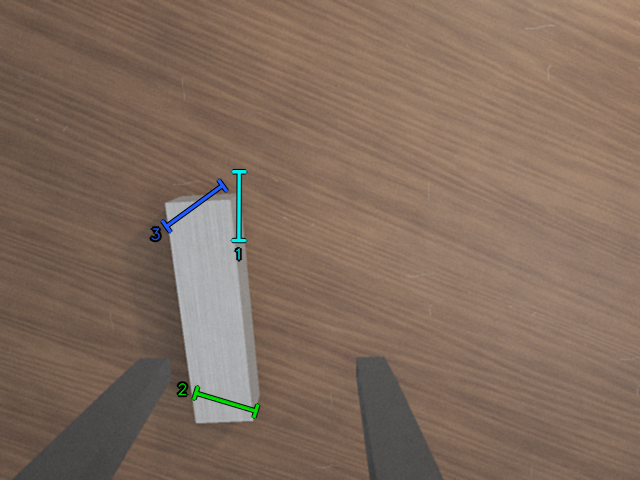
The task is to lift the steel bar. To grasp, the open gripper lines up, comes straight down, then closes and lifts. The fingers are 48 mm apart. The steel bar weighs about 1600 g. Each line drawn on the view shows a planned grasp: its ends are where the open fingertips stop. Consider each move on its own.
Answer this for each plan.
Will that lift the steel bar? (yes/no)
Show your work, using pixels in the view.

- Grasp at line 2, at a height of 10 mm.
Open fingertips: (195, 393) and (255, 411)
Way in: clear.
The fingers overlap it by 22 mm from their tips.
They meet a corner or a slope.
That's too steep for friction to hold.
Answer: no

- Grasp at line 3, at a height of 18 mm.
Open fingertips: (166, 226) and (222, 185)
Way in: clear.
The fingers overlap it by 14 mm from their tips.
They meet a corner or a slope.
That's too steep for friction to hold.
Answer: no
